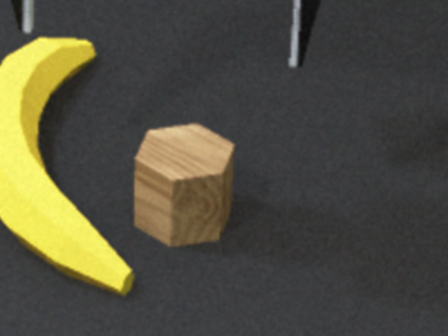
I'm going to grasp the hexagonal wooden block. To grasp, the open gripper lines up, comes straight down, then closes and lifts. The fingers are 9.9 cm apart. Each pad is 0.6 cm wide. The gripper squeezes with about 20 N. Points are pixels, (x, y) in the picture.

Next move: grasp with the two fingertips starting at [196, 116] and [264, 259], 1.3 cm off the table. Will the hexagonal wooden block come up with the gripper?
No.
